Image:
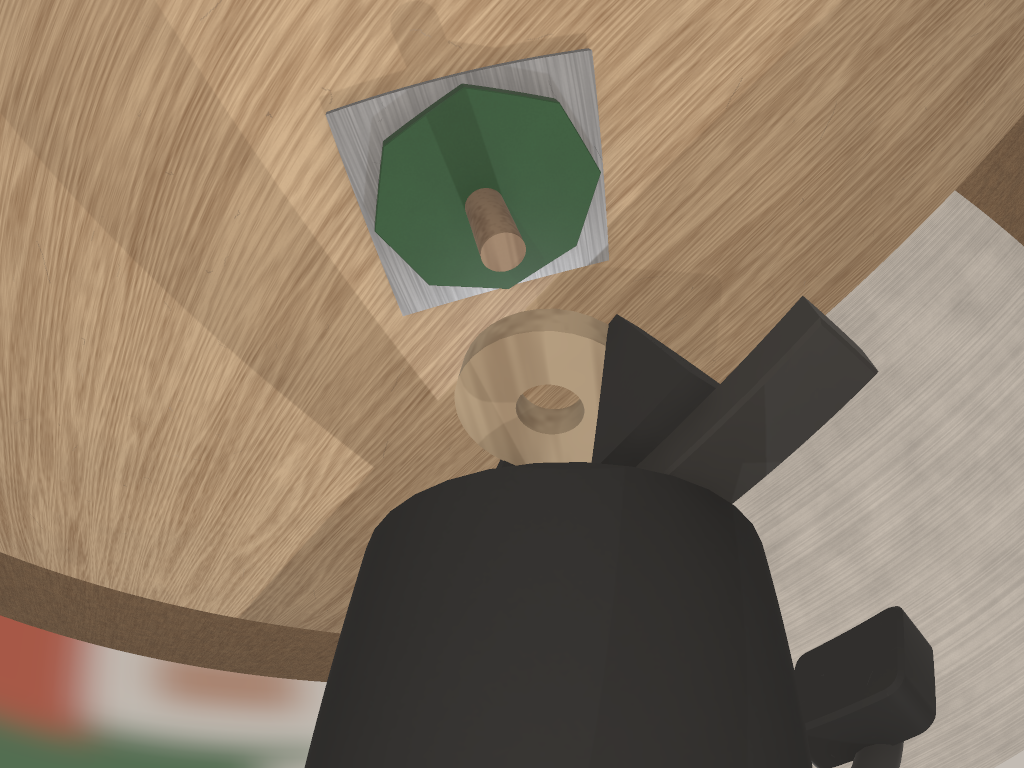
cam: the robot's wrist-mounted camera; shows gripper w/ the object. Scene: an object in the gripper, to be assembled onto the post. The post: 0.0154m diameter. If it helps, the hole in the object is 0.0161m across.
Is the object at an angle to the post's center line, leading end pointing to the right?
Yes

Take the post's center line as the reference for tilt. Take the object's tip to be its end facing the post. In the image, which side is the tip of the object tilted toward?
Right

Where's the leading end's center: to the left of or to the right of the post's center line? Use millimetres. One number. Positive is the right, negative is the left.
-1

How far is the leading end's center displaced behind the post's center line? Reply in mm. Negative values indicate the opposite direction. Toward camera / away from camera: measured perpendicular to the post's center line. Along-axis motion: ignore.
0

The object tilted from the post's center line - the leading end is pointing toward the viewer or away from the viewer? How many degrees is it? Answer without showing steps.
11° away

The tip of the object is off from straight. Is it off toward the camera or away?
away

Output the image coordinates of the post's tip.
(503, 252)

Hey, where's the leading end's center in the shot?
(552, 385)

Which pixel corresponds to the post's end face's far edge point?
(510, 269)

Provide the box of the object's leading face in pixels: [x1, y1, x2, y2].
[462, 308, 643, 447]

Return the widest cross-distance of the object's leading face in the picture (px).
183

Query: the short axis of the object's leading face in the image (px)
138

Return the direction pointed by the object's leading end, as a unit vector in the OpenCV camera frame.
[0.12, -0.65, 0.75]

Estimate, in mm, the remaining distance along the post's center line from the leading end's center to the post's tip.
62 mm

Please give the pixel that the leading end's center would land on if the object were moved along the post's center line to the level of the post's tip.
(501, 253)
